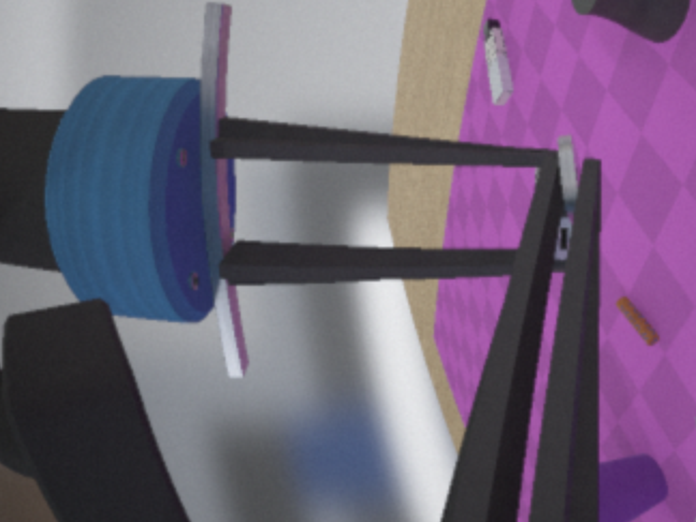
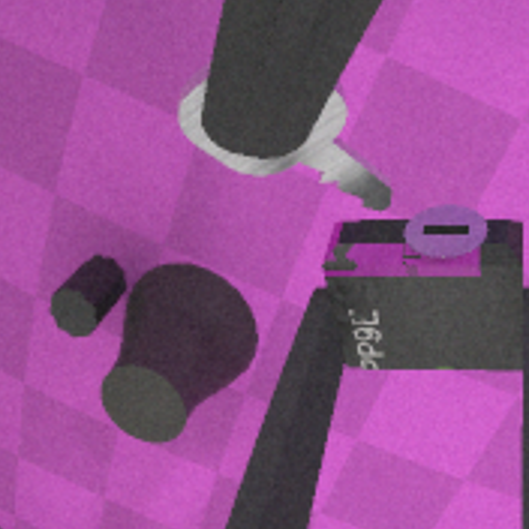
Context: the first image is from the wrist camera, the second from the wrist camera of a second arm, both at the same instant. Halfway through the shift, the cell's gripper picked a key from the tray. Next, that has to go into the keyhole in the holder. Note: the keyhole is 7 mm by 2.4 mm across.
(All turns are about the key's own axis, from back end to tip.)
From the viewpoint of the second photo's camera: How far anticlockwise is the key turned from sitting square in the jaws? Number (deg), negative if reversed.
10
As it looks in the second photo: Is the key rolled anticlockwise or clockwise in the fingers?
anticlockwise
